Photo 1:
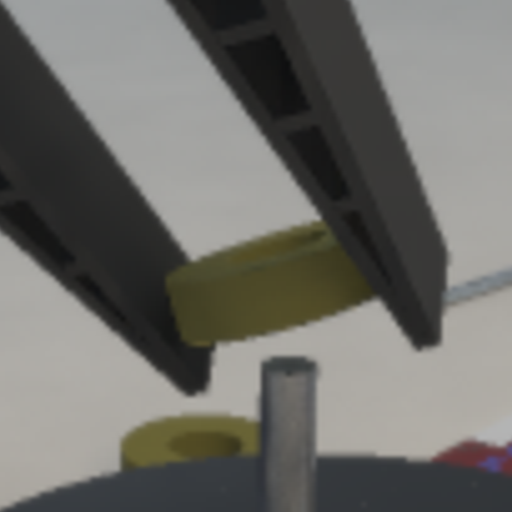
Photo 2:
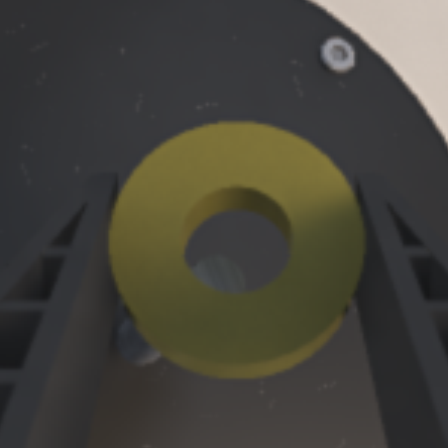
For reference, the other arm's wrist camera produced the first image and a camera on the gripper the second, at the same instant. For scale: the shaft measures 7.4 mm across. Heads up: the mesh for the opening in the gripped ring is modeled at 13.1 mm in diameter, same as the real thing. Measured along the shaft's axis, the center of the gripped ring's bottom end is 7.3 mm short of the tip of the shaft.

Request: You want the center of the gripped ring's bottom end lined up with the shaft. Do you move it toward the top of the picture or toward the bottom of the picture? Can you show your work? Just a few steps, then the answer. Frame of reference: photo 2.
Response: Leading end at [236, 260], shaft at [217, 283]
Gap along the axis ≈ 7.3 mm
Pushed straight on, it lands at [218, 274]
Its miss has a component of 9.4 px toward the top of the picture
Scale that way ≈ 7.6 px/mm
Offset = 9.4 / 7.6 = 1.2 mm
Final answer: down
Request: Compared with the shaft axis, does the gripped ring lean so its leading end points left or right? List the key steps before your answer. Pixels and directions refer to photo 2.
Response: Leading end at [236, 260]
10 mm back along its center line: [236, 234]
If it were straight, that would be at [264, 239]
The difference has a component of 26.5 px left
At about 8.23 px/mm, that's 26.5 / 8.23 = 3.2 mm
Its back end leans asin(3.2 / 10) = 19° that way, so its leading end points right
Final answer: right
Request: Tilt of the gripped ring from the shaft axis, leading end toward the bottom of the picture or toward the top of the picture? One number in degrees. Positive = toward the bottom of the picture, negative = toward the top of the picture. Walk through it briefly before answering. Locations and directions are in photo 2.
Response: Leading end at [236, 260]
10 mm back along its center line: [236, 234]
If it were straight, that would be at [264, 239]
The difference has a component of 3.7 px toward the top of the picture
At about 8.35 px/mm, that's 3.7 / 8.35 = 0.4 mm
Its back end leans asin(0.4 / 10) = 2° that way, so its leading end points toward the bottom of the picture
Final answer: 2
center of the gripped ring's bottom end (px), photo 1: [293, 308]
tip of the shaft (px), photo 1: [289, 365]
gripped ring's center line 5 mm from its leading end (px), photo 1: [283, 271]
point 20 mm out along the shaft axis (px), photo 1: [292, 215]
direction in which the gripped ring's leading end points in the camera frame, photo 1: [0.29, 0.93, 0.23]
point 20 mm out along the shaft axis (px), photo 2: [272, 243]
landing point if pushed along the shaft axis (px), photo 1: [292, 362]
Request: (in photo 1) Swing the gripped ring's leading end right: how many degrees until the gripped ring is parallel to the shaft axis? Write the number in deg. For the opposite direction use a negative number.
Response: -17
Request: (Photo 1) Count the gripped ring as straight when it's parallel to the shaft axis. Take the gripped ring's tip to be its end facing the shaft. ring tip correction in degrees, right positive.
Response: -17
